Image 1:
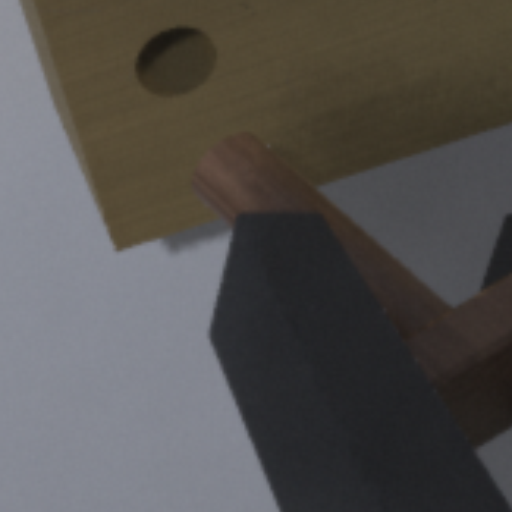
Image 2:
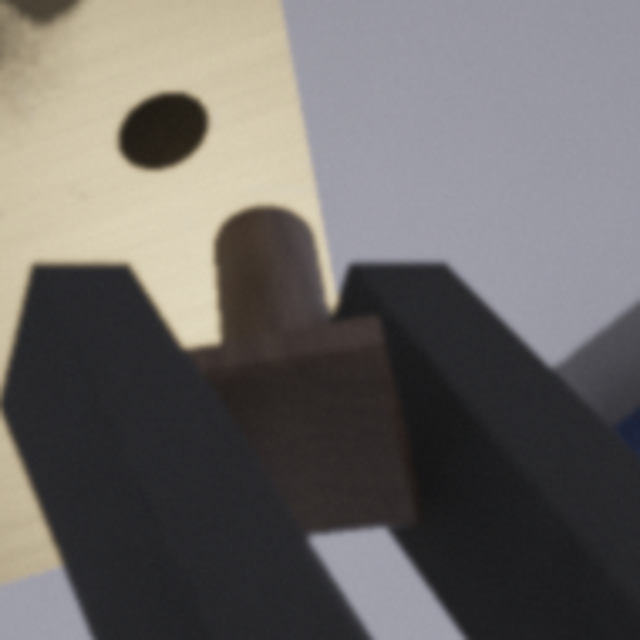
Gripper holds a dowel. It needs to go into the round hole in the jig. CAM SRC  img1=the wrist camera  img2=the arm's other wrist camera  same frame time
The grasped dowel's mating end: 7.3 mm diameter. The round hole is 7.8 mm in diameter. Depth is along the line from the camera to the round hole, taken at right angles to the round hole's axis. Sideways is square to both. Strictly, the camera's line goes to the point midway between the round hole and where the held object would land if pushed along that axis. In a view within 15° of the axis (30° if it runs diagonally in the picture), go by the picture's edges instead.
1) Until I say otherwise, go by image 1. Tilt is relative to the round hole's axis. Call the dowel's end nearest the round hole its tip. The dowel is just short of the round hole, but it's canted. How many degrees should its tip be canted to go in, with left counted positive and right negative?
-15°
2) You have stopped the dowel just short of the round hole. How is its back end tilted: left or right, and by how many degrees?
Right, 15°
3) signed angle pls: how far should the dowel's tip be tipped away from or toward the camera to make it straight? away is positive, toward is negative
+16°
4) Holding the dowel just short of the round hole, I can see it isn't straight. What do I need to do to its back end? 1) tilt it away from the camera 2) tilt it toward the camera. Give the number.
2
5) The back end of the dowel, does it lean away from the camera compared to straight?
Yes
